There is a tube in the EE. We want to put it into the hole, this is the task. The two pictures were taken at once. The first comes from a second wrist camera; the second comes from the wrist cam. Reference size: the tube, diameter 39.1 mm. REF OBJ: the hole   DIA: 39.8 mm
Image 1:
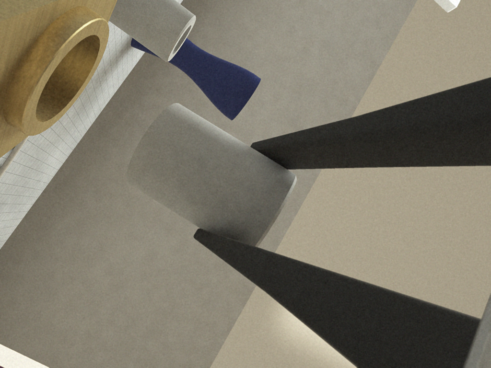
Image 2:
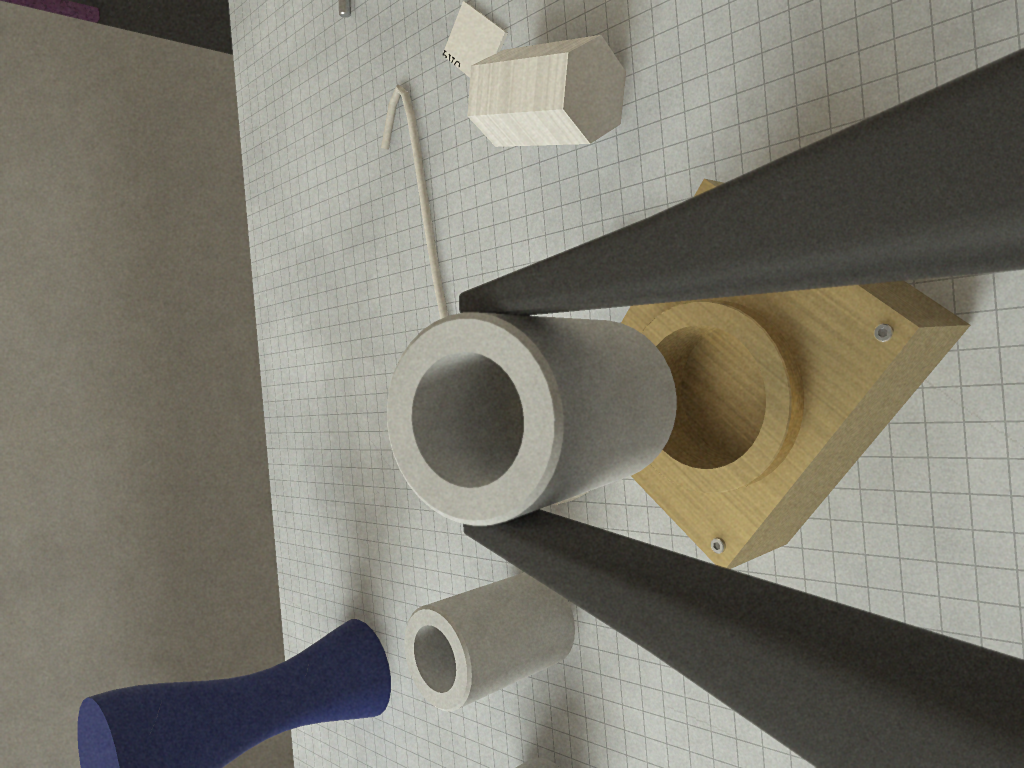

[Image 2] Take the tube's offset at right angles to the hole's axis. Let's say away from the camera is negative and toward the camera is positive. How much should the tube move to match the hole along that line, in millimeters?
+2.1 mm
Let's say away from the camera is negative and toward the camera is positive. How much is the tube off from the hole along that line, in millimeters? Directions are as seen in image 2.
-2.1 mm
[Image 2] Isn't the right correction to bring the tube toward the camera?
Yes
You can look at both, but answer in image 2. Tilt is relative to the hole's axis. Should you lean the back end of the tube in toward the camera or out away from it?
away
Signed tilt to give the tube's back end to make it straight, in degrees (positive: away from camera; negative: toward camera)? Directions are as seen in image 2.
+14°
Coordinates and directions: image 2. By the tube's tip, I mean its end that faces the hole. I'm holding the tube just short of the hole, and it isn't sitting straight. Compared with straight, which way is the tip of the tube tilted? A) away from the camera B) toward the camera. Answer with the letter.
A
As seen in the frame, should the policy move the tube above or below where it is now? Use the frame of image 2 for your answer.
Below
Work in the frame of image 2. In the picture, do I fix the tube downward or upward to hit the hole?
Fix it downward in the picture.
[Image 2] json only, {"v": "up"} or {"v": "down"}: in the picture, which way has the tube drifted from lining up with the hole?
{"v": "up"}
